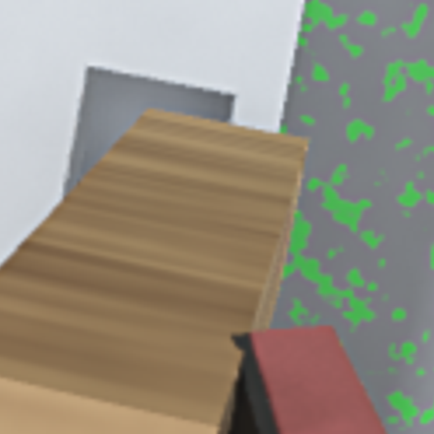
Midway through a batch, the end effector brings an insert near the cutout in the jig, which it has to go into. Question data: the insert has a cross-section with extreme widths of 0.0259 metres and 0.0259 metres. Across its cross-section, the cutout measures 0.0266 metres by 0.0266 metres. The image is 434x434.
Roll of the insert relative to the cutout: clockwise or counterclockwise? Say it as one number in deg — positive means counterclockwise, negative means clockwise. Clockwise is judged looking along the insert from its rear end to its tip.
1
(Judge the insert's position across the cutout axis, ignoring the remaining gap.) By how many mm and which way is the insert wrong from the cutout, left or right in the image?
12.2 mm right
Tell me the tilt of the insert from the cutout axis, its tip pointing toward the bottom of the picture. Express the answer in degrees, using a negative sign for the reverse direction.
-1
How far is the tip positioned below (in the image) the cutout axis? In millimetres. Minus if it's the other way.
2.8
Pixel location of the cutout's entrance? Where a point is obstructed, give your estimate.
(148, 154)
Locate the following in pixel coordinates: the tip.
(214, 201)
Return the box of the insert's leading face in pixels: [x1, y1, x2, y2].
[121, 107, 309, 294]
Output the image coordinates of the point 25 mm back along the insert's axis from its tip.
(192, 242)
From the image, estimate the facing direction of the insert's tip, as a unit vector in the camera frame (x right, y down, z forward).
[0.26, -0.07, 0.96]
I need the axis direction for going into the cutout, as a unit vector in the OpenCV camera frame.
[0.16, -0.05, 0.99]
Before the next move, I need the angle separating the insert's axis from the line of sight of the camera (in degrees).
15
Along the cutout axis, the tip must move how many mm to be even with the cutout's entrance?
Can't tell exactly from nearly end-on: about 7 to 35 mm. A side view would help.
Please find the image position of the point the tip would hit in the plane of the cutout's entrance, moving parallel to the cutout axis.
(217, 171)
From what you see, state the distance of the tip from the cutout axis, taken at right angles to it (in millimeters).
12.5
